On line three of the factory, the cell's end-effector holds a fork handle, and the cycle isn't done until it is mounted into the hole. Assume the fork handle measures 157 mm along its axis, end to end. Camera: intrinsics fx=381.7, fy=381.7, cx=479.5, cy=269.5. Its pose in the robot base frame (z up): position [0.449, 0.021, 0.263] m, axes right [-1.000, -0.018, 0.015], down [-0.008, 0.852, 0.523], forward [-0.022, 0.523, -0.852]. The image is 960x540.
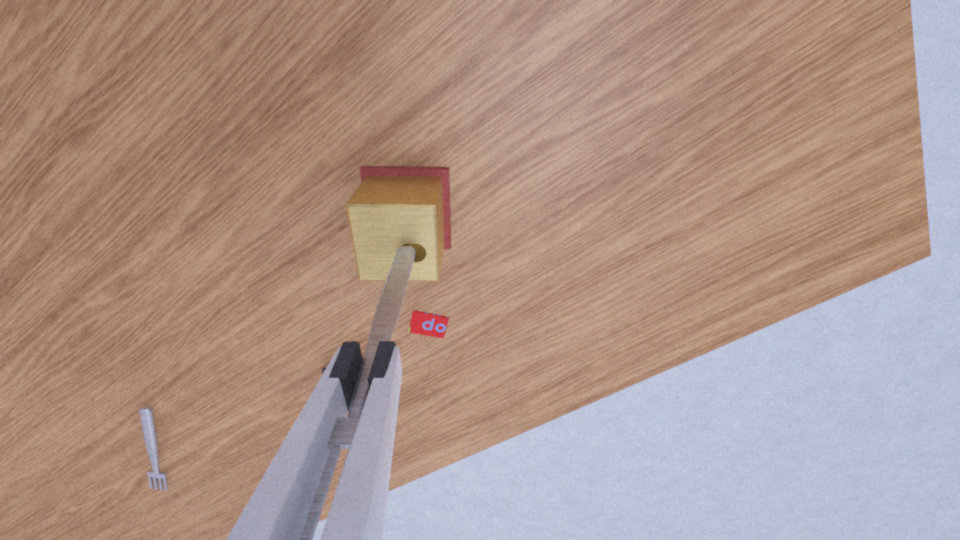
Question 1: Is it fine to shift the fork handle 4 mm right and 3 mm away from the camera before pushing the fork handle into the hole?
Yes. It's already straight, so go ahead.

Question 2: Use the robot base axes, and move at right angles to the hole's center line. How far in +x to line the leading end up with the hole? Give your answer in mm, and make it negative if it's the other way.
-3

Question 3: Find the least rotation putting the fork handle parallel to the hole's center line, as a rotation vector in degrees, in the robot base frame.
[0, 0, 0]

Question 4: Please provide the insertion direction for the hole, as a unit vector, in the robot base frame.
[0.00, 0.00, -1.00]

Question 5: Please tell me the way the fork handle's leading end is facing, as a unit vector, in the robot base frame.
[0.00, 0.00, -1.00]

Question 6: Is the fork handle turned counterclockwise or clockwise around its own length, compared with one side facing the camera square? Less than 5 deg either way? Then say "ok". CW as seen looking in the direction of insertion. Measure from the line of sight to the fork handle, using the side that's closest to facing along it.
counterclockwise
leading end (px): (407, 249)
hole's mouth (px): (412, 253)
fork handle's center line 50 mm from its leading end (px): (391, 298)
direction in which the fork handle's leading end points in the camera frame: [-0.01, -0.52, 0.85]
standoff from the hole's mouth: 2 mm
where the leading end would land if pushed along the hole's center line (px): (407, 247)
